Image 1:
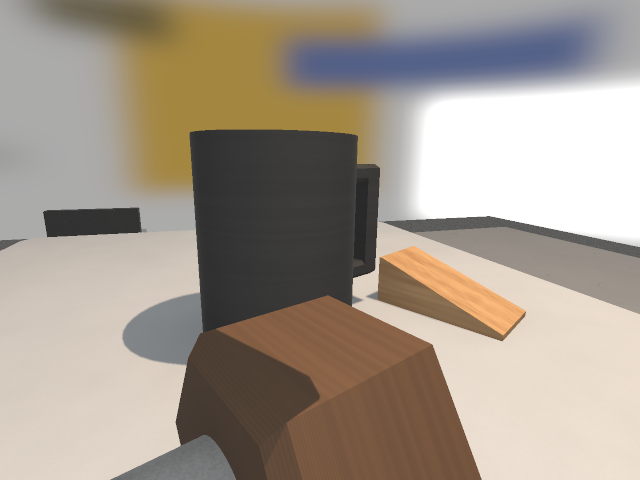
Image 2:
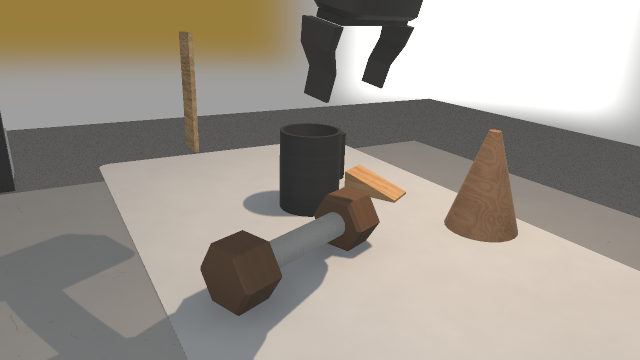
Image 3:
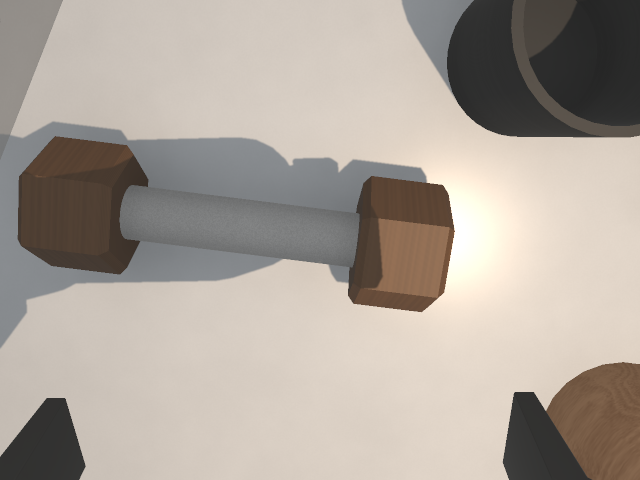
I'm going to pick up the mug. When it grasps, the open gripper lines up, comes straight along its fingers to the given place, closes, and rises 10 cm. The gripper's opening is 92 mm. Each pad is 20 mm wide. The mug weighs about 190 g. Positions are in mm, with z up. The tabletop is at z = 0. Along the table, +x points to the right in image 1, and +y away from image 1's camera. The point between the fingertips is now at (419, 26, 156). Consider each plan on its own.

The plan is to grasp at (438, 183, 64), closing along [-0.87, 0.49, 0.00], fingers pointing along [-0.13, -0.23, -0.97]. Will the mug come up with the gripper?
Yes.

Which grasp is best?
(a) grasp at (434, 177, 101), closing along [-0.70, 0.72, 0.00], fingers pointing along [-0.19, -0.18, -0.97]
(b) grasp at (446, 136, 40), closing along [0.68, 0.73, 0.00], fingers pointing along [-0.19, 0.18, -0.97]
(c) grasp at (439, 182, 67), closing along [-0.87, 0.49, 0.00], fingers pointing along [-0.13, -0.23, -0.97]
(c)

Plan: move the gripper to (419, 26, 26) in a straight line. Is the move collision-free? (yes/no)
no

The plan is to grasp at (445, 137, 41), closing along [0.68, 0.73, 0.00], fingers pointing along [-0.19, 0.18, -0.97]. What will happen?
It slips out as the fingers close.

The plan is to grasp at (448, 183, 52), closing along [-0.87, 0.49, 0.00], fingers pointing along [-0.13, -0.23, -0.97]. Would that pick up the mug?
Yes

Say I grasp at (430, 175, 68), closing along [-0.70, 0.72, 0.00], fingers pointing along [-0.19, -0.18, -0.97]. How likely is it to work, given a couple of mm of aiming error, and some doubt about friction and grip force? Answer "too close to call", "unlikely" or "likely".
likely
